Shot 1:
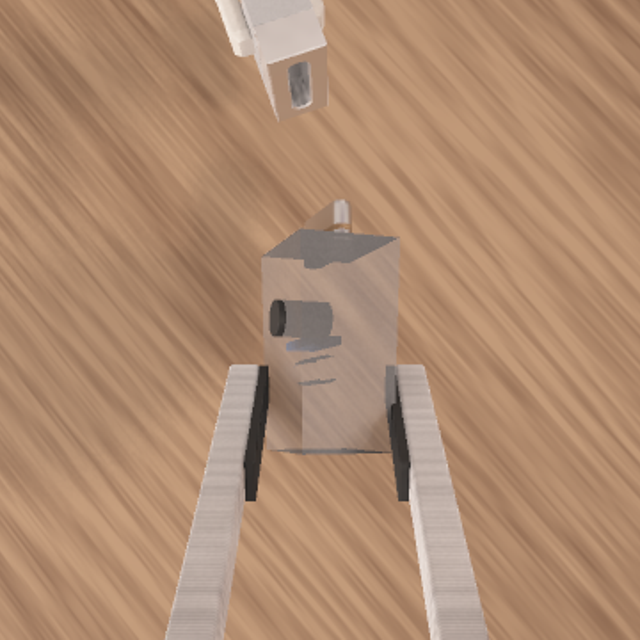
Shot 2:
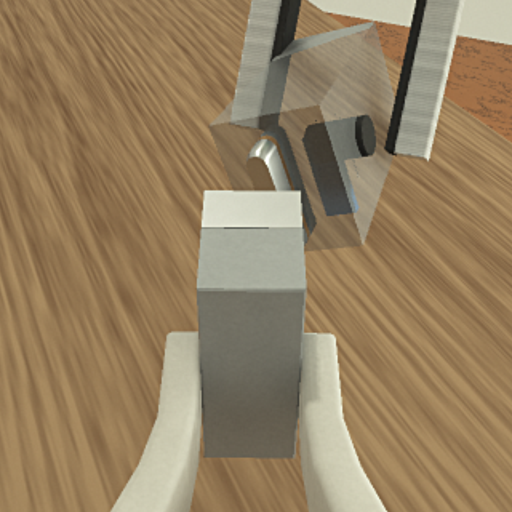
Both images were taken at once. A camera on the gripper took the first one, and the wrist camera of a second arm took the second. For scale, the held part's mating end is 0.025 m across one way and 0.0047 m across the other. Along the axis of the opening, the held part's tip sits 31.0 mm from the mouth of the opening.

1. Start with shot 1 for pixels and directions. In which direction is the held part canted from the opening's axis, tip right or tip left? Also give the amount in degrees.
19° right

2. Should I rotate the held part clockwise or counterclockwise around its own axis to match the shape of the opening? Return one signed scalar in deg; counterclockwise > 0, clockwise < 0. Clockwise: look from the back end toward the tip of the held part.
21

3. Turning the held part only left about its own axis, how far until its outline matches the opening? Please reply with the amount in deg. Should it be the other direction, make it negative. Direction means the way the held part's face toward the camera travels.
21

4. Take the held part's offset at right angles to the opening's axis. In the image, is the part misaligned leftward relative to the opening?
Yes

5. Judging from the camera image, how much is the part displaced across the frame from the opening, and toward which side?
5 mm toward the left

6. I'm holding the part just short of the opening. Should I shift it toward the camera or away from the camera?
I should shift it toward the camera.

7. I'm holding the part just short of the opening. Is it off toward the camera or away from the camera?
It's off away from the camera.

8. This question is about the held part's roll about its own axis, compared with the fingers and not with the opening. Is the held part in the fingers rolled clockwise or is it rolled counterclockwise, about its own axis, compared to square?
Clockwise
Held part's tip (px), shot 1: (326, 212)
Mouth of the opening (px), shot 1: (300, 87)
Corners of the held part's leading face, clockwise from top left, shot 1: (303, 223), (335, 199), (352, 201), (319, 224)
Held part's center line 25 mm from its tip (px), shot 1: (326, 313)
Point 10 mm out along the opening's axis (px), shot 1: (313, 122)
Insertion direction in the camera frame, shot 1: [-0.33, -0.91, 0.25]
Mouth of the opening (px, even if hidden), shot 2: (251, 279)
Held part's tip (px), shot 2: (272, 210)
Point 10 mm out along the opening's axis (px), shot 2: (251, 243)
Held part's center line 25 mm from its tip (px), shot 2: (309, 148)
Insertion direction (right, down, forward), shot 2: [-0.02, 0.69, -0.72]
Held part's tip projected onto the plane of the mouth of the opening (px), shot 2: (275, 312)
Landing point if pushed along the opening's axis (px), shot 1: (287, 104)

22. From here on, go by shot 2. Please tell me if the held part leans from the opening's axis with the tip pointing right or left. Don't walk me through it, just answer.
Left

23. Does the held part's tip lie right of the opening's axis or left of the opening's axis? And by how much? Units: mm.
4 mm right
